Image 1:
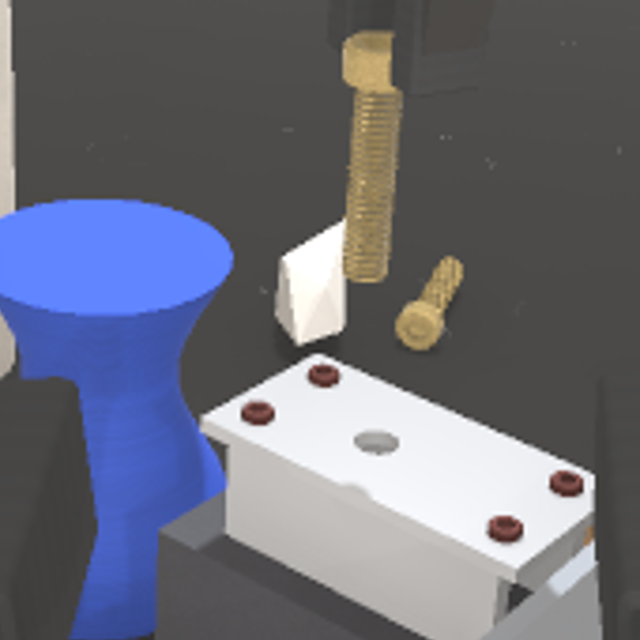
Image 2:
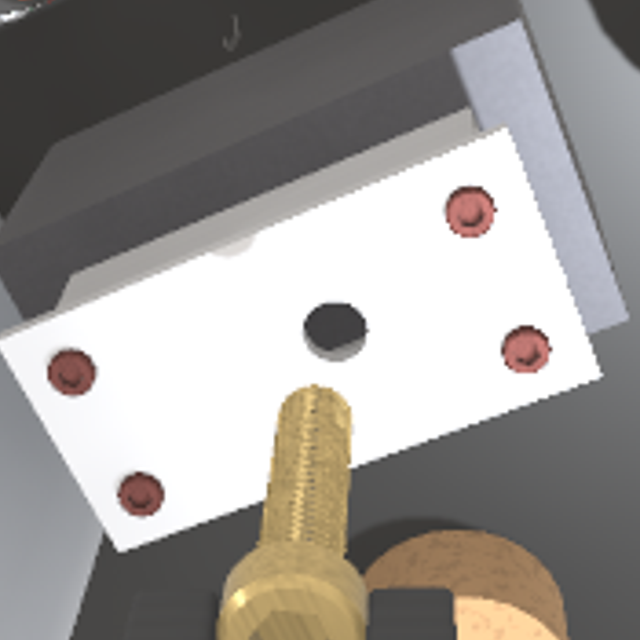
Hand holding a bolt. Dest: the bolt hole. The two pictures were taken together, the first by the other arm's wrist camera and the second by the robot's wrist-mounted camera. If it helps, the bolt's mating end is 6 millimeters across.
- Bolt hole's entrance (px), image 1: (376, 442)
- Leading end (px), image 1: (364, 272)
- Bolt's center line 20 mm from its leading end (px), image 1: (376, 126)
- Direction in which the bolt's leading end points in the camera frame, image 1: [-0.07, 0.88, 0.47]
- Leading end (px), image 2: (315, 417)
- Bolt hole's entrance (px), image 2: (335, 331)
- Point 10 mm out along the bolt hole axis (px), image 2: (331, 377)
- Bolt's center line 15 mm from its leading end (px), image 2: (305, 514)
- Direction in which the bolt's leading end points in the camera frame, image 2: [0.06, -0.53, 0.85]
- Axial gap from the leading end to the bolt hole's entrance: 26.6 mm
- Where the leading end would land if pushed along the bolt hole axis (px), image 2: (329, 287)
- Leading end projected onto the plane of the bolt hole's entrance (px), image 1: (349, 450)
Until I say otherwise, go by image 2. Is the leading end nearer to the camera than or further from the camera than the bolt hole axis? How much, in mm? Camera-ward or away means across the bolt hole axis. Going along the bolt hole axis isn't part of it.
4.3 mm nearer
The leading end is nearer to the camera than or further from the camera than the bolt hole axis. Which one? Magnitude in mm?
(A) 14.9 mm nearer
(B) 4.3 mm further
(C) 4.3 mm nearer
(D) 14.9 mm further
C
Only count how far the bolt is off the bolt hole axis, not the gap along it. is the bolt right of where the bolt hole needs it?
no
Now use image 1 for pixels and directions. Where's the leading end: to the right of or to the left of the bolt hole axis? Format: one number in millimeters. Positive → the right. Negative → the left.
-3.5
